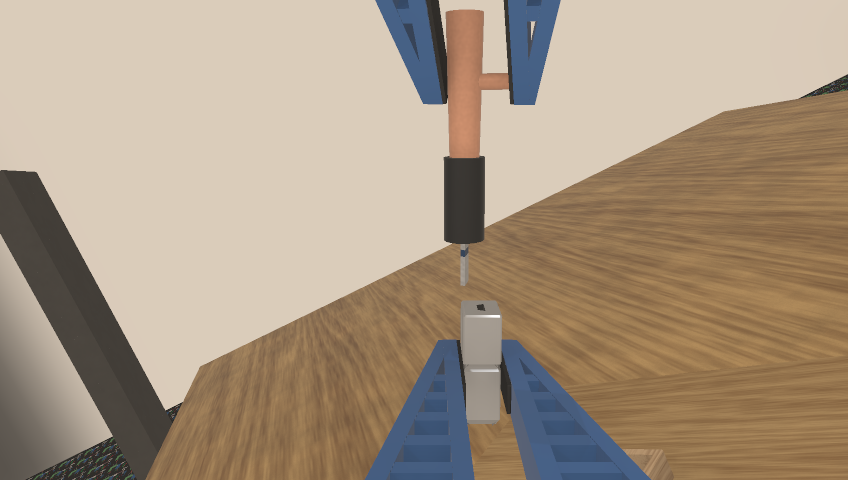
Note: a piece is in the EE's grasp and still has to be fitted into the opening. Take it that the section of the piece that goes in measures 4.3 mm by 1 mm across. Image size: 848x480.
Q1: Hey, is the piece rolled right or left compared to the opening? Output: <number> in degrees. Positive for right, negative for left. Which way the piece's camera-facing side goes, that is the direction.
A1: -13

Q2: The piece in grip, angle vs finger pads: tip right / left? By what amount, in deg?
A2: right, 1°
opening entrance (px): [480, 307]
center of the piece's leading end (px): [464, 283]
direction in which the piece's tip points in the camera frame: [0.01, 0.98, 0.19]
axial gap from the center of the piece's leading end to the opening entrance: 5.2 mm
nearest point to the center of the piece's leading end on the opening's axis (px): [481, 283]
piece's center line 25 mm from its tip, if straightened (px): [465, 161]
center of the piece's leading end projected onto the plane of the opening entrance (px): [463, 307]
